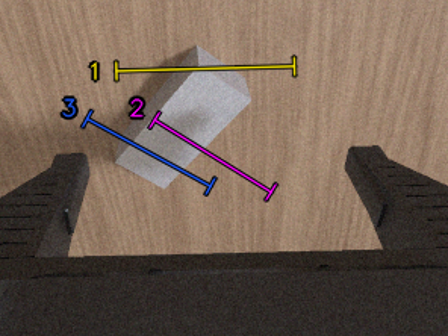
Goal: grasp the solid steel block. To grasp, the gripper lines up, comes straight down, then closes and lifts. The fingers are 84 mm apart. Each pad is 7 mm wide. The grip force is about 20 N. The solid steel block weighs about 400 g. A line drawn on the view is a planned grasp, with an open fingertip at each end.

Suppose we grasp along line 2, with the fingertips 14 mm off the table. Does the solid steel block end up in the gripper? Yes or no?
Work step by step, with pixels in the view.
Open fingertips: (154, 120) and (271, 192)
Way in: a finger hits the solid steel block at (147, 133).
Answer: No
